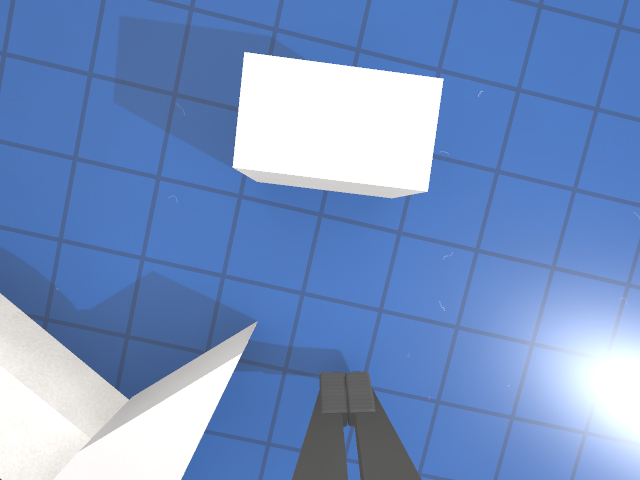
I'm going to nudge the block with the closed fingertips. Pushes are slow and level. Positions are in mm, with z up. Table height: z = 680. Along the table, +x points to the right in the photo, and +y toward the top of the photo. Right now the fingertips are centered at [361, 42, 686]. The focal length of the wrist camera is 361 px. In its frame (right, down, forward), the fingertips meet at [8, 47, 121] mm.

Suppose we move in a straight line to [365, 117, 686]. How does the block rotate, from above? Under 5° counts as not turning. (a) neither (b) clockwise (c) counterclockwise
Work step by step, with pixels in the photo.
The push goes from [344, 379] to [355, 150].
In the photo, it goes mostly up.
The center of mass is at [333, 139]. Projected to the push's height, it's at [330, 148].
The push's line passes right of the center of mass.
Pushing up, right of the center of mass, turns it counterclockwise.
Answer: c

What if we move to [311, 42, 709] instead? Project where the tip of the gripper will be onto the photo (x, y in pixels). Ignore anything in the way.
[162, 421]
